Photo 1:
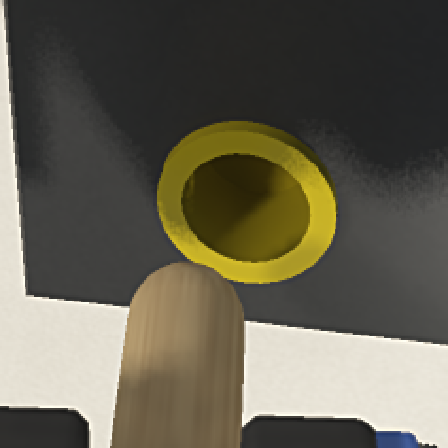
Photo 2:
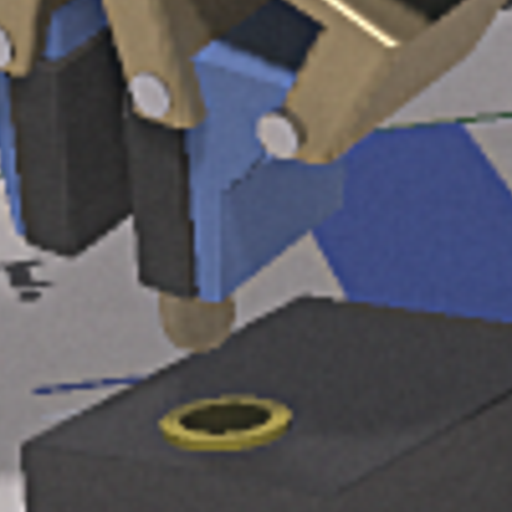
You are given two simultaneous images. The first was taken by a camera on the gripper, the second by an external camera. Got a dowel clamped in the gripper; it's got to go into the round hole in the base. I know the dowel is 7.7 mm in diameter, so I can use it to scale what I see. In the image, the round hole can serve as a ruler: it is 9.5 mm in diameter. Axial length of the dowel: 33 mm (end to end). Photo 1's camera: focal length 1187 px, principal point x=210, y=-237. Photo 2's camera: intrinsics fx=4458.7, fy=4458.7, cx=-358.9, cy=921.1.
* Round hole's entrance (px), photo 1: x=245, y=208
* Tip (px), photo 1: x=189, y=276
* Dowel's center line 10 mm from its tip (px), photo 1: x=178, y=418
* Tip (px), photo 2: x=199, y=346
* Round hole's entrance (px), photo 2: x=225, y=418
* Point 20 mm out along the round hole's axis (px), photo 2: x=213, y=232
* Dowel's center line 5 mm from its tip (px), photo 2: x=196, y=304
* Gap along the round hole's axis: 7.4 mm
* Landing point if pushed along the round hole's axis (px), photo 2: x=204, y=414
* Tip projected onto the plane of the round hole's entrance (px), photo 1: x=208, y=203
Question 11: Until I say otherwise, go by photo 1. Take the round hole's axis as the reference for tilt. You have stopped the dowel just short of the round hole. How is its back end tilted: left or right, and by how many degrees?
Right, 8°
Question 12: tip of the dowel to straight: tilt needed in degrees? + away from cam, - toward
+8°
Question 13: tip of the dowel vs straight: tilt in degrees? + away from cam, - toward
-8°
